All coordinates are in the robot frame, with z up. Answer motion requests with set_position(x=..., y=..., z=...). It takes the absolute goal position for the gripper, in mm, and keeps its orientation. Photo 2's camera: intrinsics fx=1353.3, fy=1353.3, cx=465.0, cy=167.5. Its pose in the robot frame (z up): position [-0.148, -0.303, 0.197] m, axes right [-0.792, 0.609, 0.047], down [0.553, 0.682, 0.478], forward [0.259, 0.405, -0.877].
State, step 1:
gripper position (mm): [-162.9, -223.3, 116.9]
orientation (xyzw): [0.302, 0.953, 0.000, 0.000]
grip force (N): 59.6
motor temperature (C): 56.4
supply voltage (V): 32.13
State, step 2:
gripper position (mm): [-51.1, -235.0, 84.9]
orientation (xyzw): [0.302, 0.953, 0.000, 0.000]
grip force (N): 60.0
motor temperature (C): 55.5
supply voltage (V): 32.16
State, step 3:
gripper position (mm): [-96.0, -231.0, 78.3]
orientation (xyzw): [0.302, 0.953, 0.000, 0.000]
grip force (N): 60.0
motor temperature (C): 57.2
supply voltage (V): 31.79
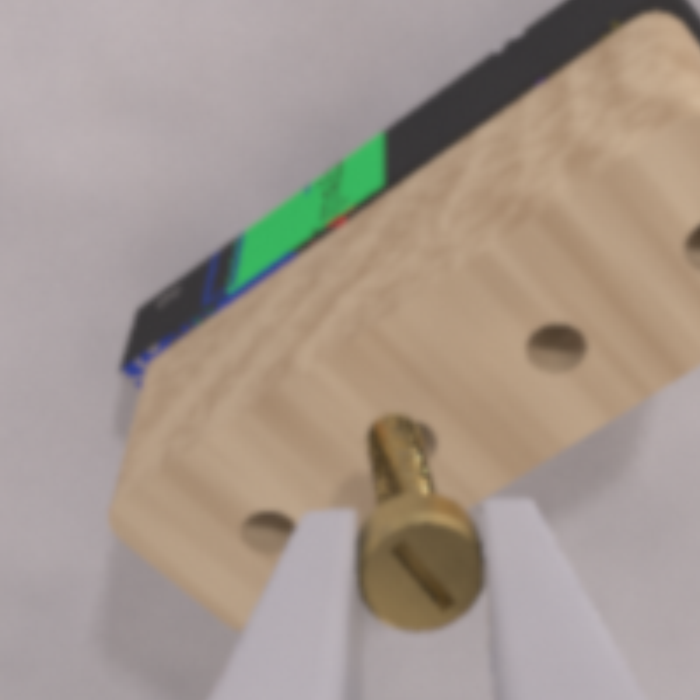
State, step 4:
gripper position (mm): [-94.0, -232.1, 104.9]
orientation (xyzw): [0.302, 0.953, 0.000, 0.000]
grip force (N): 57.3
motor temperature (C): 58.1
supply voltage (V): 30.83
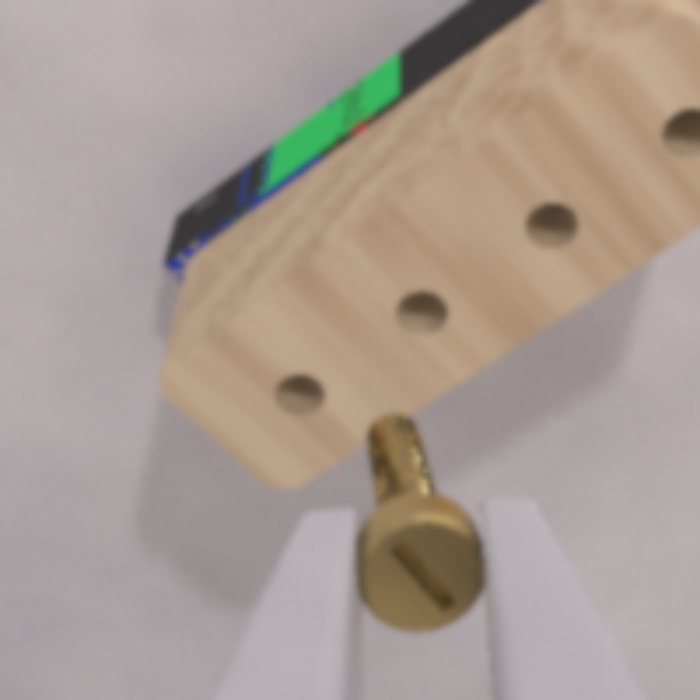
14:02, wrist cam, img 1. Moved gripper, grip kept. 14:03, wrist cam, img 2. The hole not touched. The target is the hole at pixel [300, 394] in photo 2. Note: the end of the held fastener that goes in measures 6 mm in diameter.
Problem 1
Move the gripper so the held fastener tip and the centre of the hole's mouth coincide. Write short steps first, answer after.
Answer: Now at [-94.0, -232.1, 104.9]
Move by [25.7, 11.0, -39.1]
x: -94.0 + 25.7 = -68.3
y: -232.1 + 11.0 = -221.1
z: 104.9 - 39.1 = 65.8
=> set_position(x=-68.3, y=-221.1, z=65.8)
